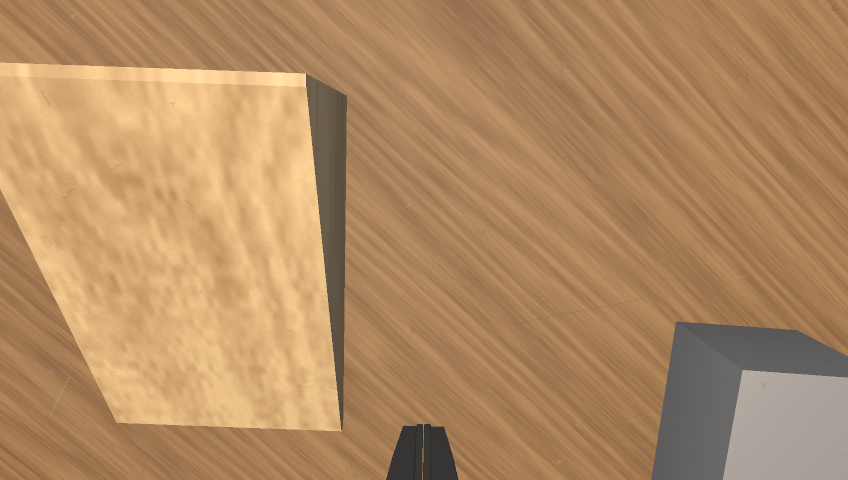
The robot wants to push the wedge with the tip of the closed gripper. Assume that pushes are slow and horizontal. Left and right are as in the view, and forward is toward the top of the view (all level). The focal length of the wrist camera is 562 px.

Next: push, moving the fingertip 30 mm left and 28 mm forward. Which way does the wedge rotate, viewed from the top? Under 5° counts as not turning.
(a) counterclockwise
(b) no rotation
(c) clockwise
c
